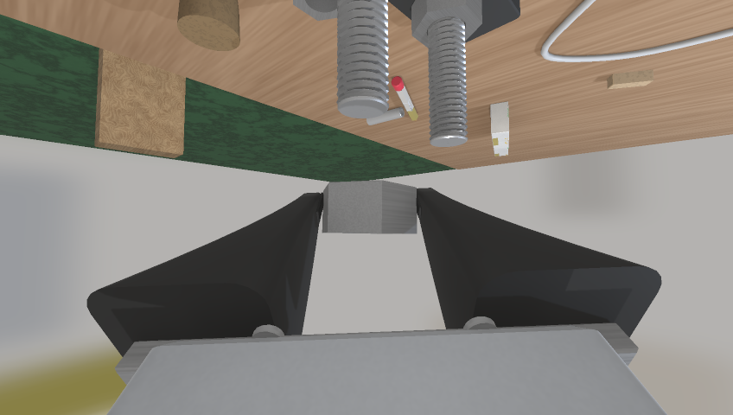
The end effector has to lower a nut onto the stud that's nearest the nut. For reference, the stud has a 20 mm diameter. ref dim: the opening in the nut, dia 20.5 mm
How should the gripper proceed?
Tilt the nut's tail end 2 degrees away from the camera, pivoting on its leading end. Shift the nut 2 mm left and 3 mm towards the camera. Then guide it straight on.
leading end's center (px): (367, 188)
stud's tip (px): (362, 109)
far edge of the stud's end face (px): (363, 118)
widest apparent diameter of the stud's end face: 48 px
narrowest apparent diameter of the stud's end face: 19 px
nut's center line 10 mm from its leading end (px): (367, 214)
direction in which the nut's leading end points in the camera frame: [0.01, -1.00, 0.09]
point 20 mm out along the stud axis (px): (363, 162)
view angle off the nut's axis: 81 degrees
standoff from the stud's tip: 30 mm
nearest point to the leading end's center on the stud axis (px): (363, 187)
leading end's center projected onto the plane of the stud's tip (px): (367, 112)
